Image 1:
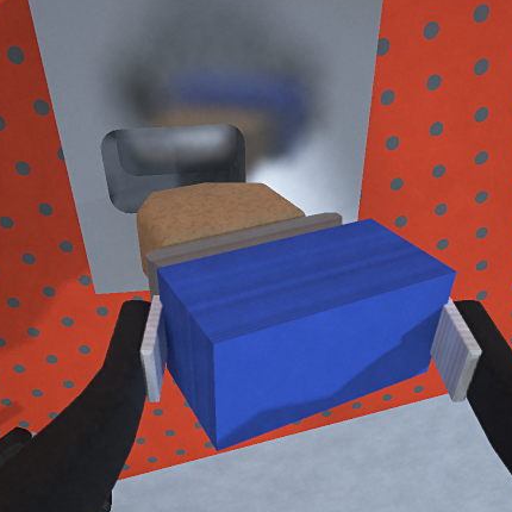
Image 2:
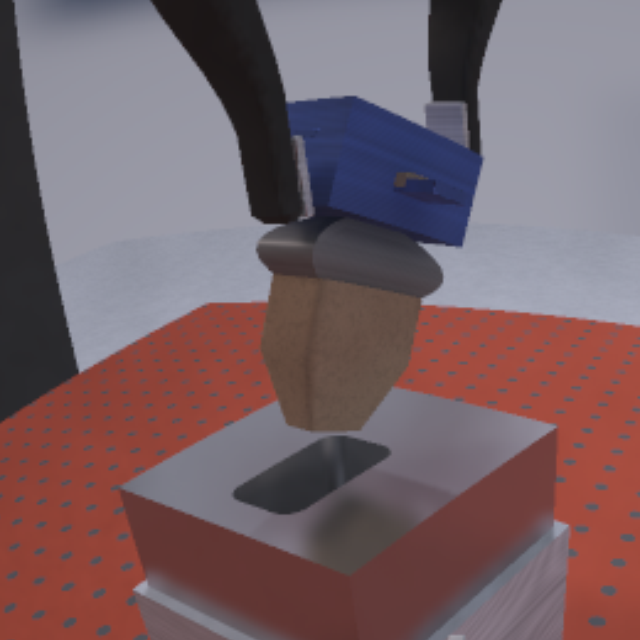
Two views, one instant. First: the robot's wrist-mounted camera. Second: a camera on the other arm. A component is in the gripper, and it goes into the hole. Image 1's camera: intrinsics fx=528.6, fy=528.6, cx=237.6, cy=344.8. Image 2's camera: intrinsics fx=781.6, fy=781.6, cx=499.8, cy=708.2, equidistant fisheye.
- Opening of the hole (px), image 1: (175, 170)
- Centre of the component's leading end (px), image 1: (180, 204)
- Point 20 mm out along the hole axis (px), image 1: (175, 201)
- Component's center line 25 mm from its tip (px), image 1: (225, 248)
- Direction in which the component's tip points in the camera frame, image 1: [-0.45, -0.55, 0.70]
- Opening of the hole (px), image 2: (313, 471)
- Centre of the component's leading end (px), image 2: (323, 427)
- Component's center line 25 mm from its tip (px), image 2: (345, 311)
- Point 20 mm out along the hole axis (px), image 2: (301, 387)
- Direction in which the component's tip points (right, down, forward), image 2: [-0.22, 0.87, 0.44]
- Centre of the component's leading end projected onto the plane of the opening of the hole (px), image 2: (329, 473)
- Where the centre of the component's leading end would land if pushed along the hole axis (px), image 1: (180, 187)

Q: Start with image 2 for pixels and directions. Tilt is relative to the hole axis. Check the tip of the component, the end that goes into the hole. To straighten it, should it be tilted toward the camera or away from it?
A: Away from it

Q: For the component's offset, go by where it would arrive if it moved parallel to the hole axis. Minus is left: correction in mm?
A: -4 mm

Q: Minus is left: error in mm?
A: 4 mm

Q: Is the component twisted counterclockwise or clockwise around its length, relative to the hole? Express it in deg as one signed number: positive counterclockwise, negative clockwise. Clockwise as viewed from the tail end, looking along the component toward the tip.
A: -2

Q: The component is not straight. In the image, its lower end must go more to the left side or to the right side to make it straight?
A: right

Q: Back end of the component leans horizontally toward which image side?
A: Right

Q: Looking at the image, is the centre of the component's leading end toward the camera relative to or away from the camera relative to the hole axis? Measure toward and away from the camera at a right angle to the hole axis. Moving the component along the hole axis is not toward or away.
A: Toward

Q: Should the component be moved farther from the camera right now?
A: Yes

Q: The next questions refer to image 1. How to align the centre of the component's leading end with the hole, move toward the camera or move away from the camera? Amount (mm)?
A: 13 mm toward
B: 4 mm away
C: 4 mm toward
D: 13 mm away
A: C

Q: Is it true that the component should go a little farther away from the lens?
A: No
